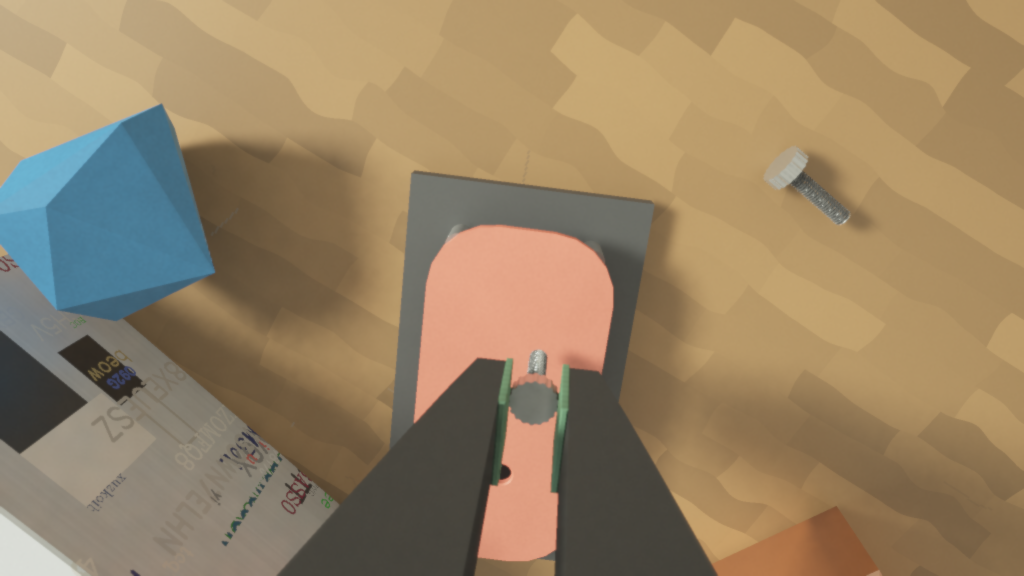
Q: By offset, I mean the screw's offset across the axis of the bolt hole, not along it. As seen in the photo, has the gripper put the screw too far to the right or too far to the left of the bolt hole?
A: It has put it too far to the right.
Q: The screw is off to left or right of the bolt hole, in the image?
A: Right
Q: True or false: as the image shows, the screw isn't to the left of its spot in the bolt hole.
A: True
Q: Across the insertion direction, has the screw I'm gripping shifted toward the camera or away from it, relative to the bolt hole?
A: It has shifted toward the camera.
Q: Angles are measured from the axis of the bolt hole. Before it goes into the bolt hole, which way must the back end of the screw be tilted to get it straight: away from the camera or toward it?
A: The back end must be tilted 4° toward the camera.
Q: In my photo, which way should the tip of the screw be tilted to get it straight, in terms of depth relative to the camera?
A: Away from the camera
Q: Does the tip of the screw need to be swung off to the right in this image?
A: No.
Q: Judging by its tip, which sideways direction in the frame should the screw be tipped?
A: Left
